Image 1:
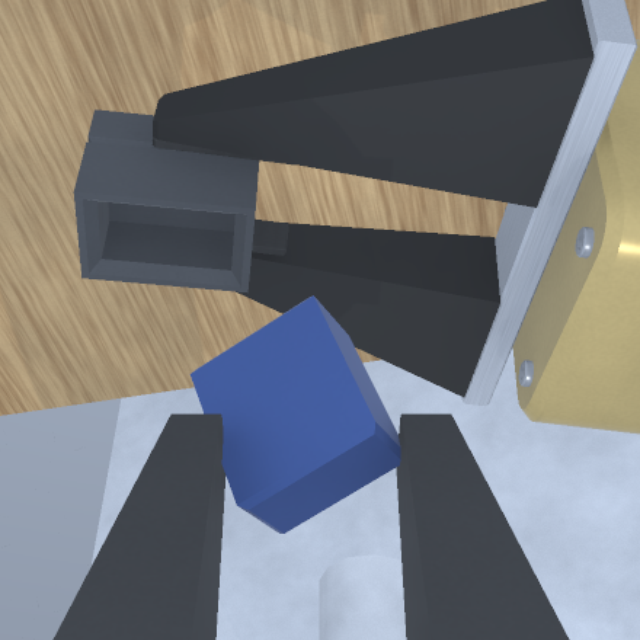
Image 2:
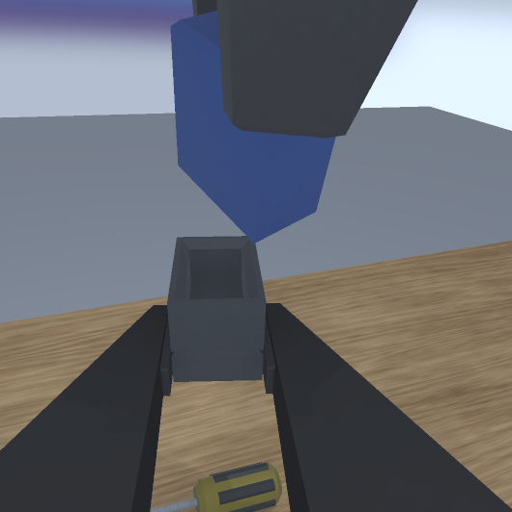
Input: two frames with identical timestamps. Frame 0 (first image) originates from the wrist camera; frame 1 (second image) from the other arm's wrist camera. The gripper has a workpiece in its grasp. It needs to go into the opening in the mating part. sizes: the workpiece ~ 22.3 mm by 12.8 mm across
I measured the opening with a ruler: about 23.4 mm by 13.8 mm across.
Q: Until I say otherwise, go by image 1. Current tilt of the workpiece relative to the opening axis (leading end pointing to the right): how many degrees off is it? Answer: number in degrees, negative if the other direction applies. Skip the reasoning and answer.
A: -20.4
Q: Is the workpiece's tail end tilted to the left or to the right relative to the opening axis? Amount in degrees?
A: 20.4 degrees right
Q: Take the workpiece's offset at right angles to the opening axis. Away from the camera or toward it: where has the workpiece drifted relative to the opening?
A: Toward it
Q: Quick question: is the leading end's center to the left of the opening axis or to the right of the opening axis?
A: right
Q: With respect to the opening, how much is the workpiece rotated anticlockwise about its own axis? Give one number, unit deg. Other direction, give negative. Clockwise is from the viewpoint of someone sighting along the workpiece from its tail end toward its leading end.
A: 33.8
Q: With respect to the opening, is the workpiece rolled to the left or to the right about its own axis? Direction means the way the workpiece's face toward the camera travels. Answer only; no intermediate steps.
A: left
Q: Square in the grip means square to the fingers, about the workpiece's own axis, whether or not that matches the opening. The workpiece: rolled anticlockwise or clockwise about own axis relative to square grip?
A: anticlockwise
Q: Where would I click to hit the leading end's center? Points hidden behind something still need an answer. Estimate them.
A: (268, 349)
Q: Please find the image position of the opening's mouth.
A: (165, 244)
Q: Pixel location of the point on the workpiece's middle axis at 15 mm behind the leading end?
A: (301, 424)
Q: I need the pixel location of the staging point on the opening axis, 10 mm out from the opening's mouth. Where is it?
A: (158, 286)
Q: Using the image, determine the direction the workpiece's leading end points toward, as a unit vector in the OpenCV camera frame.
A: [-0.34, -0.73, 0.60]
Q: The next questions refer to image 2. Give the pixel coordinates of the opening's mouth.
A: (215, 265)
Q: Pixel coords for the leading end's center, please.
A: (243, 191)
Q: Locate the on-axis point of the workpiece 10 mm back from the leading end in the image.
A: (248, 143)
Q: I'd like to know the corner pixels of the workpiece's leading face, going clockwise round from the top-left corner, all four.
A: (185, 170), (234, 151), (306, 214), (254, 241)
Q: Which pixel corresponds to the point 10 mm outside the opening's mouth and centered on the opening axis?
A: (215, 227)
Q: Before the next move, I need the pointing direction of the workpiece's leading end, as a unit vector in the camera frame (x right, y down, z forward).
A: [-0.03, 0.65, 0.76]
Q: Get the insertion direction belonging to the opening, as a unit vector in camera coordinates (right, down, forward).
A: [0.01, 0.87, 0.49]
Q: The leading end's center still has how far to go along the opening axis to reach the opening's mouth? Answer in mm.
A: 26 mm
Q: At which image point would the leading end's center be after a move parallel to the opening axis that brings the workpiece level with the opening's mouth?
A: (241, 312)
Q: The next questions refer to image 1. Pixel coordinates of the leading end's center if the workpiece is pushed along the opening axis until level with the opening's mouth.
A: (275, 233)
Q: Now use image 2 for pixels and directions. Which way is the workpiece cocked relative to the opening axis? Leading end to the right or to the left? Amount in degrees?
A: 2.4 degrees left
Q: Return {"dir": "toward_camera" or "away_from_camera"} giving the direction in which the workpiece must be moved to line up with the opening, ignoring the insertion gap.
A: {"dir": "away_from_camera"}
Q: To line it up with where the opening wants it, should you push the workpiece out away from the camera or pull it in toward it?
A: Push out
